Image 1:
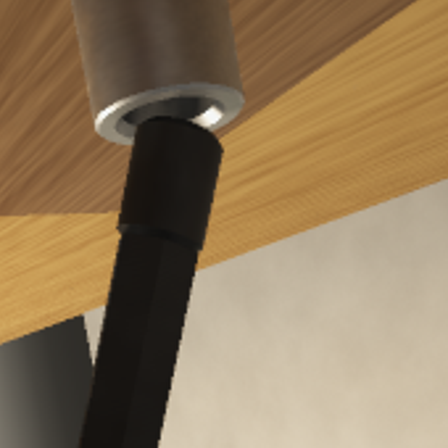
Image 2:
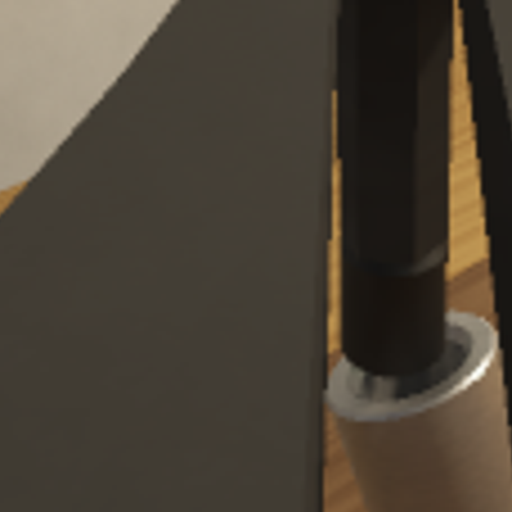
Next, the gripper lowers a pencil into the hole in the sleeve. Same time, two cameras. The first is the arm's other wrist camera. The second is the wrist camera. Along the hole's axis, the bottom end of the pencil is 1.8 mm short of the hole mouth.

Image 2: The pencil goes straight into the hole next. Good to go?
Not yet. Swing the pencil's back end 16° to the left and 16° away from the viewer, pivoting on its leading end. Move the pencil 1.1 mm to the right. Then slide it straight in.
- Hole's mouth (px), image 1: (170, 119)
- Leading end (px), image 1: (181, 132)
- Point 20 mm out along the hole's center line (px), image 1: (199, 286)
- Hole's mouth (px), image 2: (409, 360)
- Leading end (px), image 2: (392, 347)
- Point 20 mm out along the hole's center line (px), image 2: (345, 182)
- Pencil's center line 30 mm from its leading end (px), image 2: (394, 87)
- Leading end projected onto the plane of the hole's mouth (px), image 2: (398, 363)
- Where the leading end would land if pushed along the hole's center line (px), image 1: (178, 116)
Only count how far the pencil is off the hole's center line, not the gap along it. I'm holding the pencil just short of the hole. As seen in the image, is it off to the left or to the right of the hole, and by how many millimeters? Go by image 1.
To the right, 1.1 mm
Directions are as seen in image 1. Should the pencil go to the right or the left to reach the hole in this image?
The left
